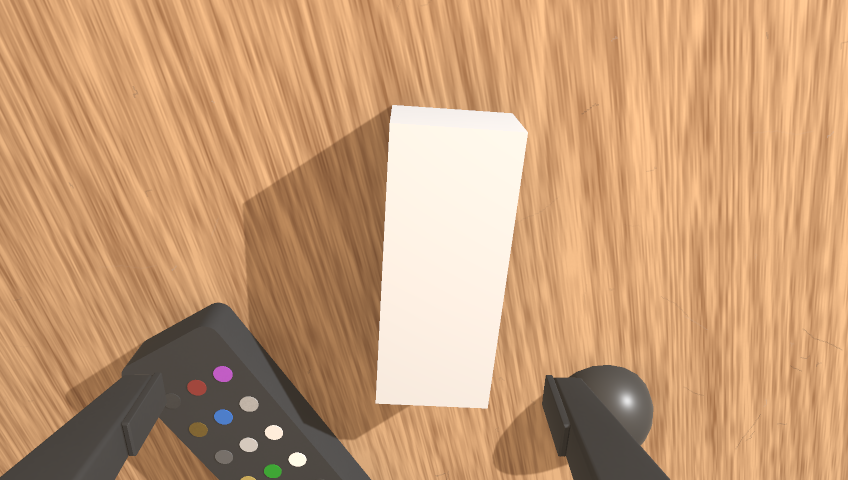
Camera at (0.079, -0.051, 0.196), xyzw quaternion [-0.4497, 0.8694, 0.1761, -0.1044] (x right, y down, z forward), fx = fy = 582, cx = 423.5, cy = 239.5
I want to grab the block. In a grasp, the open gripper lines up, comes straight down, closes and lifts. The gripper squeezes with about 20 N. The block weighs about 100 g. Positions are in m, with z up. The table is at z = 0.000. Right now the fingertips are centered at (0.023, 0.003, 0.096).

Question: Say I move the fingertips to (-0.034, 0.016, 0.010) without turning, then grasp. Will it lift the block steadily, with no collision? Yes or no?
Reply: Yes

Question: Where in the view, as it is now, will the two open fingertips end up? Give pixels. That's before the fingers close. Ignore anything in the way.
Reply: (334, 360) and (540, 361)
